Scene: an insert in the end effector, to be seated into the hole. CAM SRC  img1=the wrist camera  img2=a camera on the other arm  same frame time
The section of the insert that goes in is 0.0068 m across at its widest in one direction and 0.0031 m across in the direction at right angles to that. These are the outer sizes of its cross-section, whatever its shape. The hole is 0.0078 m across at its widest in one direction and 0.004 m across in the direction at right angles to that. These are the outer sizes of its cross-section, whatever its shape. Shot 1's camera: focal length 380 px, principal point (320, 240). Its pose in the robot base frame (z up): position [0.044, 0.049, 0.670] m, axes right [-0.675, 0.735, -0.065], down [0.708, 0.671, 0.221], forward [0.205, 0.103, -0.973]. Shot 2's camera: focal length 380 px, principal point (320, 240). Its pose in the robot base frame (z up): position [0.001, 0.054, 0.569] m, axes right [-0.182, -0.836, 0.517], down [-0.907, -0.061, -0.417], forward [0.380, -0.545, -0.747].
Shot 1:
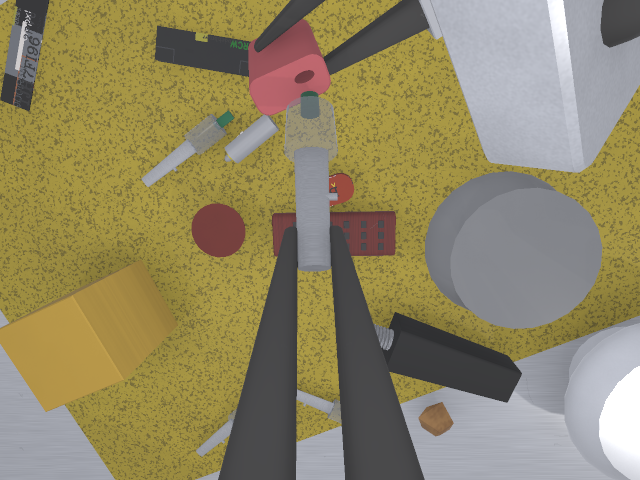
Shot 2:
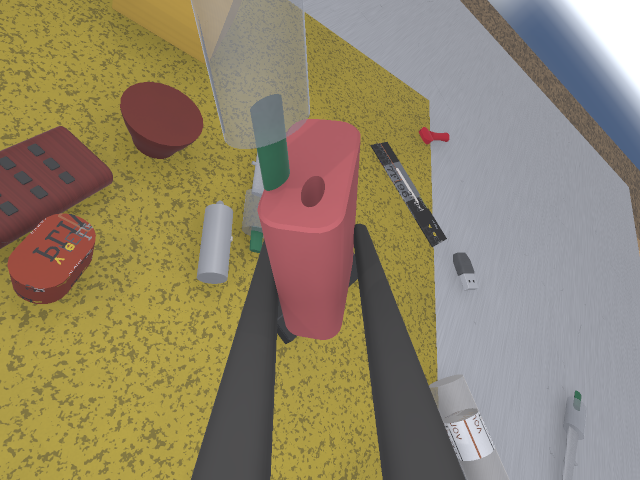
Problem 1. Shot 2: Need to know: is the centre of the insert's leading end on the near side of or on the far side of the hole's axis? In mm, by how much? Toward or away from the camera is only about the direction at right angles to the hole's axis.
2.7 mm to the far side
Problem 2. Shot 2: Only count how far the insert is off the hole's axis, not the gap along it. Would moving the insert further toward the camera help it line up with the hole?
Yes
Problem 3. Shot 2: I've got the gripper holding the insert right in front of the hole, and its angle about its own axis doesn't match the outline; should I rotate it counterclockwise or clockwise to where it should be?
Rotate it 20° counterclockwise.
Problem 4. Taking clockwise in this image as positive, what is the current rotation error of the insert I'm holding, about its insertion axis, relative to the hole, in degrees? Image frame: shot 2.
+20°
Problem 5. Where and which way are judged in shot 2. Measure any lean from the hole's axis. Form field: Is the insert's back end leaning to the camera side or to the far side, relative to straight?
The back end leans 7° to the far side.
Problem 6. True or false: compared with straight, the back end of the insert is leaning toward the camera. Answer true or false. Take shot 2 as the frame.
false
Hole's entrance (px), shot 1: (304, 76)
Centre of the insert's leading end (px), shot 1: (309, 94)
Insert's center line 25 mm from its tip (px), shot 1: (310, 132)
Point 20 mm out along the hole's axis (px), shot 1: (311, 100)
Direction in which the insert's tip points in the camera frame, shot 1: [-0.03, -0.75, 0.66]
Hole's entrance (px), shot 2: (313, 190)
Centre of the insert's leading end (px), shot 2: (277, 180)
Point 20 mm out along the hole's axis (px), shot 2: (305, 84)
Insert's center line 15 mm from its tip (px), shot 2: (265, 98)
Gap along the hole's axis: 0.8 mm
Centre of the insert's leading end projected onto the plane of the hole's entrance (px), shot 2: (277, 183)
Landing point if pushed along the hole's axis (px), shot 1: (309, 93)
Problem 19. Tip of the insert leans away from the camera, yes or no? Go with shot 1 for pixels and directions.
No
